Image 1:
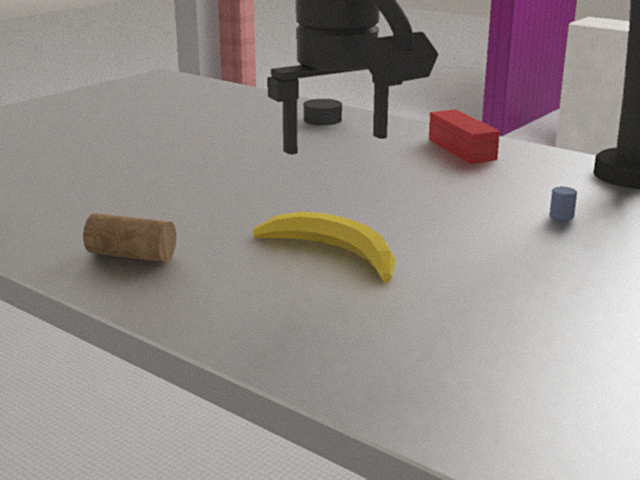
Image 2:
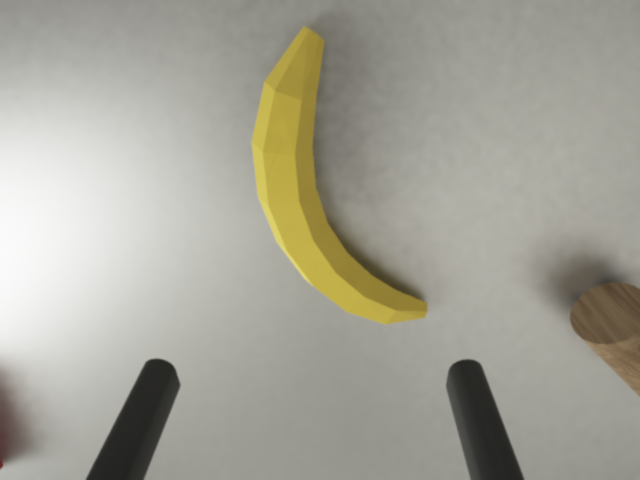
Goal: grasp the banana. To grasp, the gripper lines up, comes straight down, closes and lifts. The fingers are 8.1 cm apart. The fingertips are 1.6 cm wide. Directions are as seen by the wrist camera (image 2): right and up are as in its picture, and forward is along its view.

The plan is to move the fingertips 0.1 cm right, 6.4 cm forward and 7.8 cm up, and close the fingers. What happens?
It's held firmly, and lifts cleanly.
